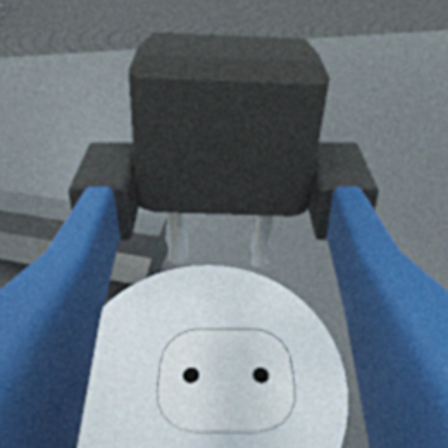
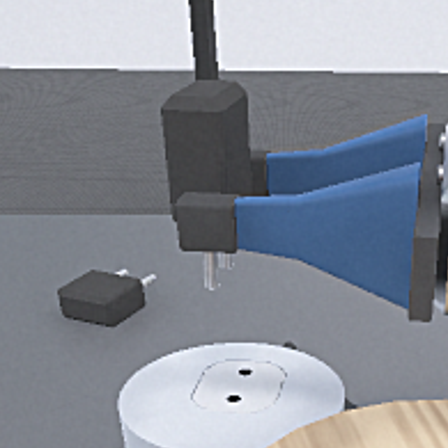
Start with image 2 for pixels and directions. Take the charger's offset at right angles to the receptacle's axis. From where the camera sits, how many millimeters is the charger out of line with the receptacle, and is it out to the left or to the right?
3.9 mm, to the left
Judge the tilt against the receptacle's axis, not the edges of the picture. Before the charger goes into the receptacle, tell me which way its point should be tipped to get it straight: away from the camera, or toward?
Away
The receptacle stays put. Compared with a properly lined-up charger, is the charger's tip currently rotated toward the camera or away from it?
The tip is rotated 2° toward the camera.
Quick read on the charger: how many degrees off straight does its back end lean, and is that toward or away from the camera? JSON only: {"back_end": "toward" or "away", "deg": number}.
{"back_end": "away", "deg": 2}
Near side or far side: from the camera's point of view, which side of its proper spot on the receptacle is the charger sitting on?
Near side
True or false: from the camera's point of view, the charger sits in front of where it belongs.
True
